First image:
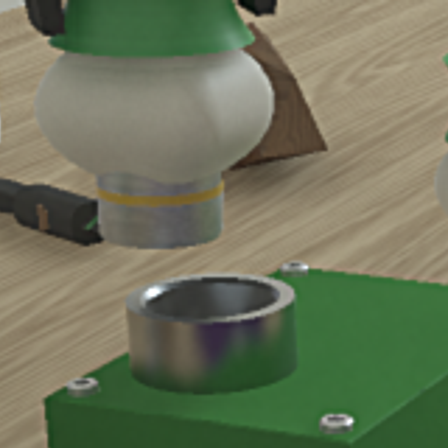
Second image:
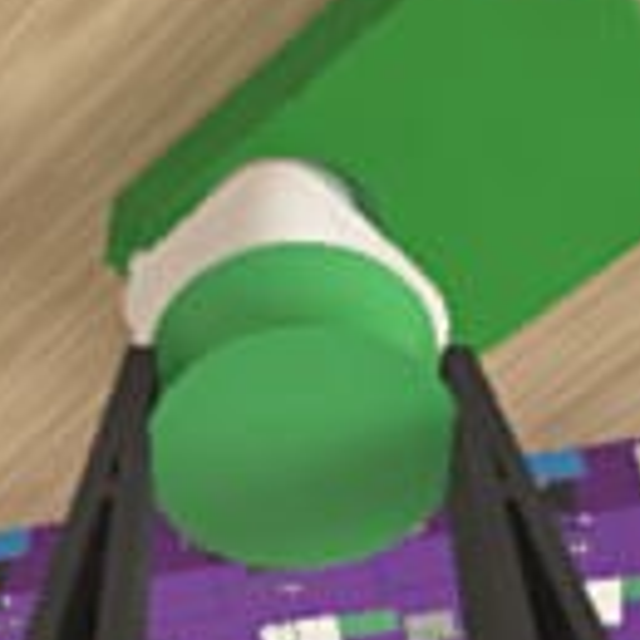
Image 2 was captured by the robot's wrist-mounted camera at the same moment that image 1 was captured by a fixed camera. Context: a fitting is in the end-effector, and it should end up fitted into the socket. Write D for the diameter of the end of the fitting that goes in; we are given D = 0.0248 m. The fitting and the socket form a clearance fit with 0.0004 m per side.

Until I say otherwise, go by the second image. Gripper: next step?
Move the fitting 0.31 cm right and 1.83 cm away from the camera. Then slide it straight in.
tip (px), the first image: (161, 234)
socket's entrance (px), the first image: (210, 297)
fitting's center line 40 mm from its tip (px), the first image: (151, 31)
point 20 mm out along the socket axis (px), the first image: (203, 197)
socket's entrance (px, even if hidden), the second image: (300, 286)
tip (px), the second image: (277, 223)
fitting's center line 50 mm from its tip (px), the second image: (299, 419)
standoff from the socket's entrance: 0.85 cm
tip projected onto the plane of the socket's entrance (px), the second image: (276, 195)
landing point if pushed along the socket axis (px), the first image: (164, 275)
